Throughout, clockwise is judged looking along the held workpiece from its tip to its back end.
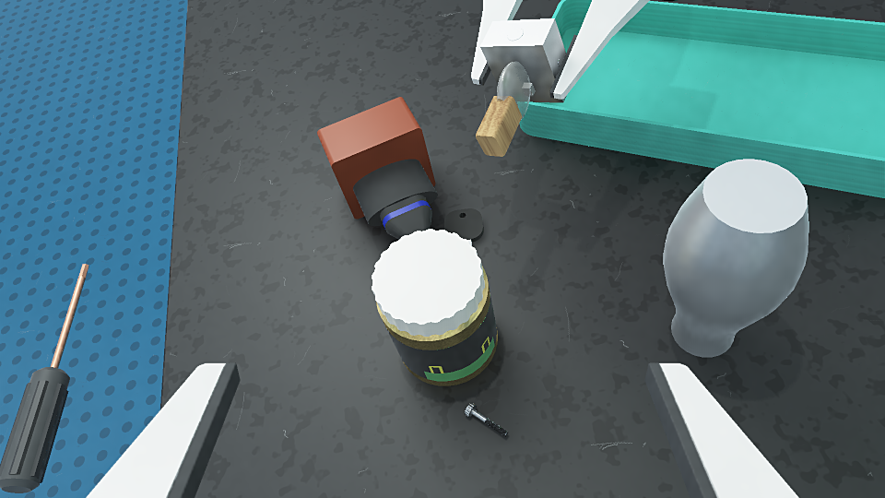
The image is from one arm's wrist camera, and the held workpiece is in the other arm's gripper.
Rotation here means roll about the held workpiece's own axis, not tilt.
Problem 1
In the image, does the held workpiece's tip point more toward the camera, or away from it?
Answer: toward
